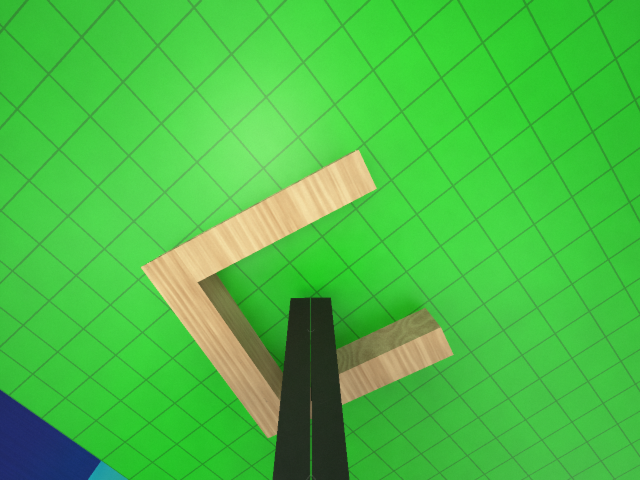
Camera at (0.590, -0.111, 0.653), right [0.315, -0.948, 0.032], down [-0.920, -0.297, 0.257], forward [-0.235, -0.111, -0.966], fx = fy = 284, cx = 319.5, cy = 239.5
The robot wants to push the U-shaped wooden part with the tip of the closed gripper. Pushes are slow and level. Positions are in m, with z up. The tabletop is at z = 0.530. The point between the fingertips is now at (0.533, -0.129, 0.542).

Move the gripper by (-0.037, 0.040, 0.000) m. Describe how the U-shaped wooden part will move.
It slides along with almost no turn.

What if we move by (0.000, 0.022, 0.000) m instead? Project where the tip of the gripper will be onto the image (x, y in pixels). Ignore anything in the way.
(260, 293)

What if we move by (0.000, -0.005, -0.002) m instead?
(321, 308)
